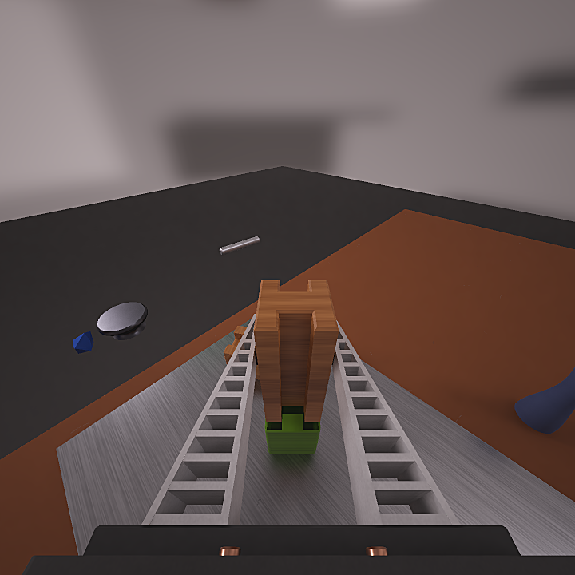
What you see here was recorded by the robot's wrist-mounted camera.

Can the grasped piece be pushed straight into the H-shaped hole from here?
Yes. It's lined up and straight, so push it straight in.
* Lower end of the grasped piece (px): (292, 395)
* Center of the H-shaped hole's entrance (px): (292, 403)
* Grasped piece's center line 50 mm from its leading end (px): (293, 354)
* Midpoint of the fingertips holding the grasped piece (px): (293, 319)
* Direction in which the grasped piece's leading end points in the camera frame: [0.00, 0.79, 0.61]
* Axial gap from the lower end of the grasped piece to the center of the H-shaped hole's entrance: 11 mm
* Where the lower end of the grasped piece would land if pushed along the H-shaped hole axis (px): (292, 403)
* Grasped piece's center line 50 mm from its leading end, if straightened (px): (293, 354)
